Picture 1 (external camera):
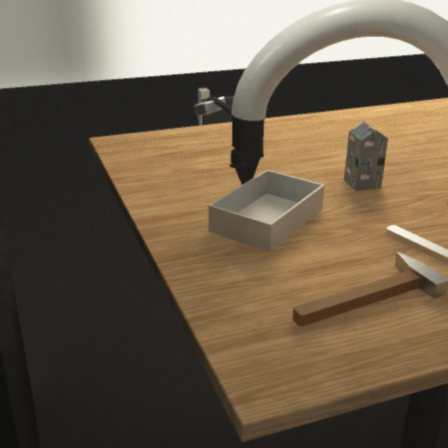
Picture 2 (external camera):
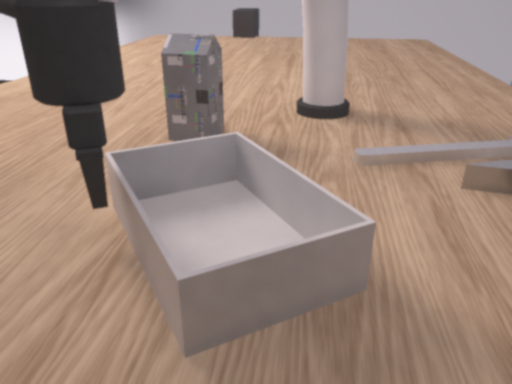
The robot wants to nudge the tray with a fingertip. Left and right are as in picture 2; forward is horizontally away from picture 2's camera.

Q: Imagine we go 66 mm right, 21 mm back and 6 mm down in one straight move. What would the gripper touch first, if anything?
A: The tray
